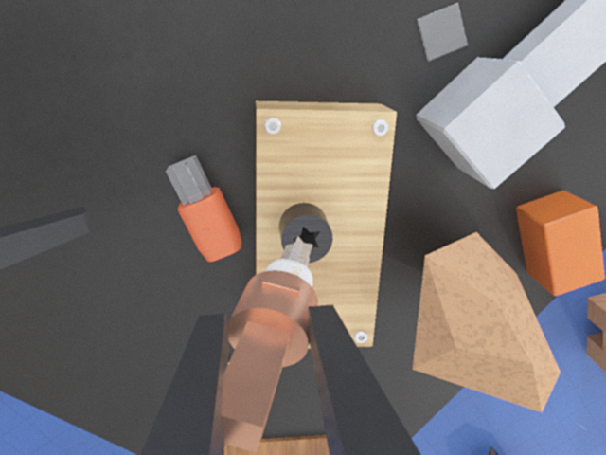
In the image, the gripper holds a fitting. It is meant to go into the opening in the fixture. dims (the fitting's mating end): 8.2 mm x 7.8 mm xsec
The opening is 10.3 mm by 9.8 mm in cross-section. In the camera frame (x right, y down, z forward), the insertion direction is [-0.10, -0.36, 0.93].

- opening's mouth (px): (307, 239)

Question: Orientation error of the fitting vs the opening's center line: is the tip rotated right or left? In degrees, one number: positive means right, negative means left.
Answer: +16
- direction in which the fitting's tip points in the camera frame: [0.16, -0.42, 0.89]
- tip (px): (299, 248)
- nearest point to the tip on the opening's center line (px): (315, 266)

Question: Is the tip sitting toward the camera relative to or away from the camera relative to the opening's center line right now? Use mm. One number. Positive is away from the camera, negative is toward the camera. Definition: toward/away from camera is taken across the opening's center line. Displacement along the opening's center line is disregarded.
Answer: -7
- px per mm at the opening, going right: 2.8

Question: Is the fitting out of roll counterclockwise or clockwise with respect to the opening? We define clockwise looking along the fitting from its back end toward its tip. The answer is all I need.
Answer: clockwise

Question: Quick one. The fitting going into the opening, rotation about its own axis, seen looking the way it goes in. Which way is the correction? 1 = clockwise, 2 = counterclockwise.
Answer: 2
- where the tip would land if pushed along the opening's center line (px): (293, 223)
